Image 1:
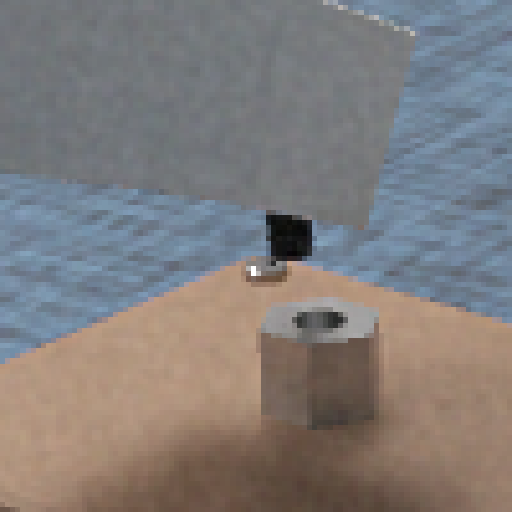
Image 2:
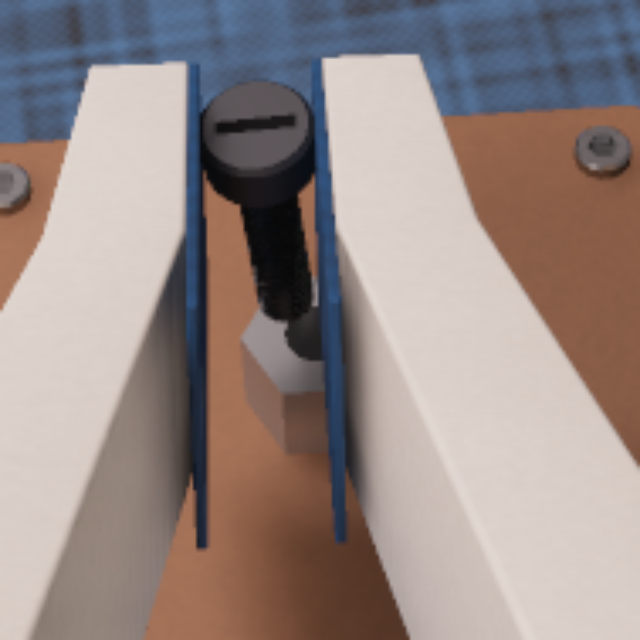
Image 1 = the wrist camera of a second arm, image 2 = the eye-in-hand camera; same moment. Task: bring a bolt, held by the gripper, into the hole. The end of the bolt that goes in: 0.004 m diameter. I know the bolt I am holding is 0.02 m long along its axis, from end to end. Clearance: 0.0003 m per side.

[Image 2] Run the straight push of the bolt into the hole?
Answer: Not yet. Tilt the bolt's rear end 4° to the right, pivoting on its bottom. Move the bolt 2.0 mm to the right and 1.0 mm further from the camera. Then slide it straight in.
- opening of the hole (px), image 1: [319, 320]
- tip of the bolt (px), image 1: [292, 254]
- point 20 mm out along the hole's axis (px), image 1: [313, 91]
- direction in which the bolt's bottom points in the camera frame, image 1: [0.06, 0.90, 0.44]
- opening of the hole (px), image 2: [317, 333]
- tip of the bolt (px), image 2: [286, 299]
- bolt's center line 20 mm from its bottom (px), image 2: [255, 126]
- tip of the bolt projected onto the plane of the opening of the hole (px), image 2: [289, 346]
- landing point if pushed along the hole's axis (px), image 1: [294, 318]
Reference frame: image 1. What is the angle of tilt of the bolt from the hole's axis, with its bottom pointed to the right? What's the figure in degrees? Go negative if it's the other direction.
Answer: 4
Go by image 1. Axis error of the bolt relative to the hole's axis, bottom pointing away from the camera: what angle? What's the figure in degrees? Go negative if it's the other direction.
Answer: -1
